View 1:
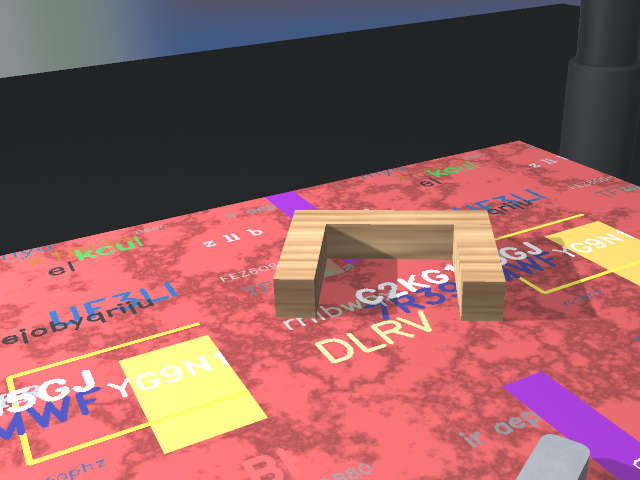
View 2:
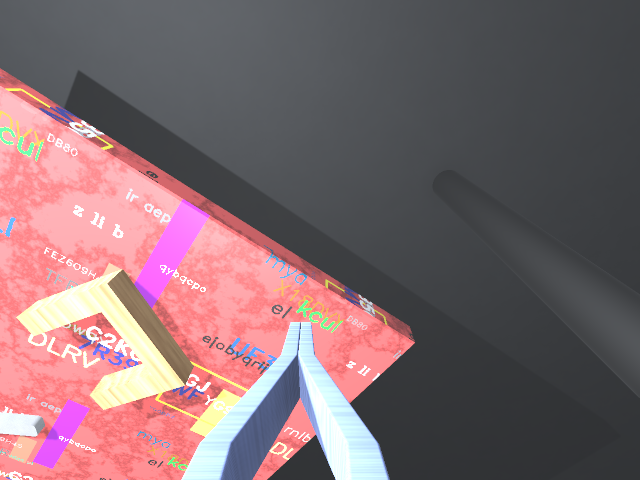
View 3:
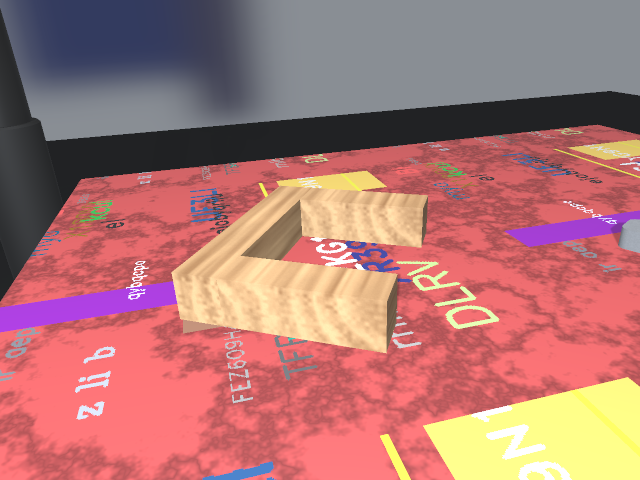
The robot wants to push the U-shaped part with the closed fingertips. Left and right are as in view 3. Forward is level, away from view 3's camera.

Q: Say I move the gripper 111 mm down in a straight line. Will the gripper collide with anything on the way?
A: No.
